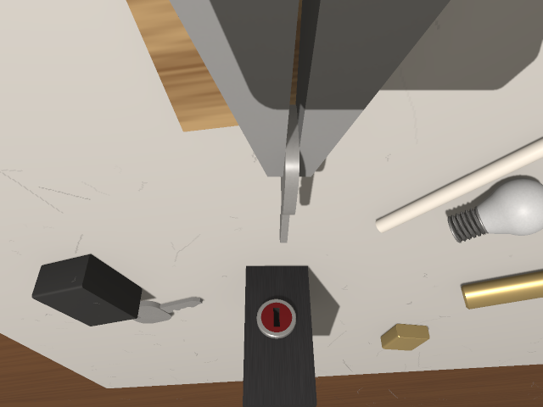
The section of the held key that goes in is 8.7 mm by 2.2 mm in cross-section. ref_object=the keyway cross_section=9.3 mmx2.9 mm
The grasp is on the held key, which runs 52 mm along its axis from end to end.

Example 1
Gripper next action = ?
It's lined up and straight, so slide it straight in.
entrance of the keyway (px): (276, 317)
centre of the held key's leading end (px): (282, 236)
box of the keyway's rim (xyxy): [273, 307, 279, 326]
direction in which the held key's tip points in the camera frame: [-0.02, 0.58, 0.82]
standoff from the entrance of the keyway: 73.0 mm
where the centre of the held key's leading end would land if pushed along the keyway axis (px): (276, 317)
